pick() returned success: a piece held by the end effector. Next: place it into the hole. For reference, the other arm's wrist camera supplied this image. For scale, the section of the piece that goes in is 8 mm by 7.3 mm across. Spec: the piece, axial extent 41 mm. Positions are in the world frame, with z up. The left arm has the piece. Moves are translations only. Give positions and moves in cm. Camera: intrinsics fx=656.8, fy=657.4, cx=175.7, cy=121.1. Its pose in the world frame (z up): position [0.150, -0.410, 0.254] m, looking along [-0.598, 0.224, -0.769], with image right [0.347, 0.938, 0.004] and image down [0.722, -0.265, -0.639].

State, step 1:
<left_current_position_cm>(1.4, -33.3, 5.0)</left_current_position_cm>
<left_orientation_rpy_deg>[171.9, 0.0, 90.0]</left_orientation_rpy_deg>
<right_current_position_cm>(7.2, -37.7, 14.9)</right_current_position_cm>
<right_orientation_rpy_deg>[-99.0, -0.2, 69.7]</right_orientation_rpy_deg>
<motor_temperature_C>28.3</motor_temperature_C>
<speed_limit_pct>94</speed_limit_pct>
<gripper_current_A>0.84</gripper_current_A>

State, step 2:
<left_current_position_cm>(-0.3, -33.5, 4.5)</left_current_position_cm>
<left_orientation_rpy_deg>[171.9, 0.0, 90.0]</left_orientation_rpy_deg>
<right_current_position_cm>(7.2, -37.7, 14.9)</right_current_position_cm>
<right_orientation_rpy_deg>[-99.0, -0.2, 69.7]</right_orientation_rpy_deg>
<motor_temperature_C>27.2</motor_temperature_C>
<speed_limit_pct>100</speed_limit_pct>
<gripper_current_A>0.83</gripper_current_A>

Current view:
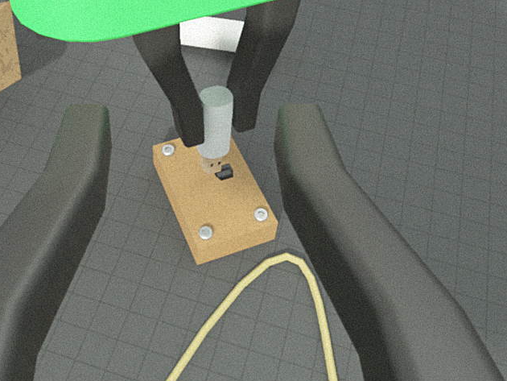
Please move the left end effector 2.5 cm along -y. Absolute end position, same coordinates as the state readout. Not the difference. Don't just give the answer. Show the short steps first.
Now at (-0.3, -33.5, 4.5)
Move by (0.0, -2.5, 0.0)
x: -0.3 + 0.0 = -0.3
y: -33.5 - 2.5 = -36.0
z: 4.5 + 0.0 = 4.5
Answer: (-0.3, -36.0, 4.5)
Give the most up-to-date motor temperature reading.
27.2 C
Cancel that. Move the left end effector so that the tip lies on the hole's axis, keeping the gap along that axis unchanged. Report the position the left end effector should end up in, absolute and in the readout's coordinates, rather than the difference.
(-0.3, -32.9, 4.5)
